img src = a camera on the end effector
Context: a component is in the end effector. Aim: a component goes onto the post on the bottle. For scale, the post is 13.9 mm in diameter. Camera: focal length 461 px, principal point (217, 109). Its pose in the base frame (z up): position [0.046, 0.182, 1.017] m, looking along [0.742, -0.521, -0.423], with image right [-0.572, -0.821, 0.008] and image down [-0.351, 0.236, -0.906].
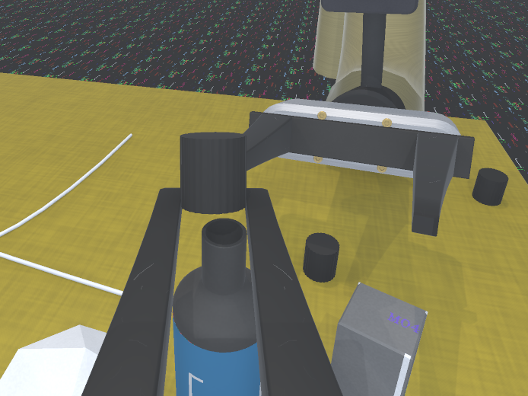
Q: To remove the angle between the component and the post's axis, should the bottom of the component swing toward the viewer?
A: No

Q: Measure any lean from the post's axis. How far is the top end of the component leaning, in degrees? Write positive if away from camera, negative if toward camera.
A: +22°

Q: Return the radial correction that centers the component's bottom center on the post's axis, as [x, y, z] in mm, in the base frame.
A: [-1.9, -2.7, 0.0]

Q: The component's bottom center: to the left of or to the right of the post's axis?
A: Left

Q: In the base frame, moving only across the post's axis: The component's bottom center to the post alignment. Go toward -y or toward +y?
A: -y

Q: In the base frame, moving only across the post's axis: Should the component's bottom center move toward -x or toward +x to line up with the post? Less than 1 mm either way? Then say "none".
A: -x

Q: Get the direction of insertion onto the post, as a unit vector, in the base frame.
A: [0.00, 0.00, -1.00]

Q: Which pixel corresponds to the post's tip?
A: (224, 231)

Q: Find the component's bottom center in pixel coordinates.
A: (213, 205)

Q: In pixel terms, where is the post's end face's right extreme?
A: (247, 232)

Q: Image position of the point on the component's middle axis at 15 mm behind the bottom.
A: (213, 154)

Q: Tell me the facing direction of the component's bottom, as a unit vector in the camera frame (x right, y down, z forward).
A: [0.00, 1.00, 0.05]

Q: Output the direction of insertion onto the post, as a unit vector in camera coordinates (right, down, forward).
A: [-0.01, 0.91, 0.42]

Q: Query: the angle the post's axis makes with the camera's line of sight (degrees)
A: 50

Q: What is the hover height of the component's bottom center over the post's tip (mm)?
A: 9.8

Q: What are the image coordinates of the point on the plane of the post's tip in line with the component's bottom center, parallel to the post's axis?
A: (213, 231)

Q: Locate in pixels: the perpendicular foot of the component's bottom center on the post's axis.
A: (224, 205)
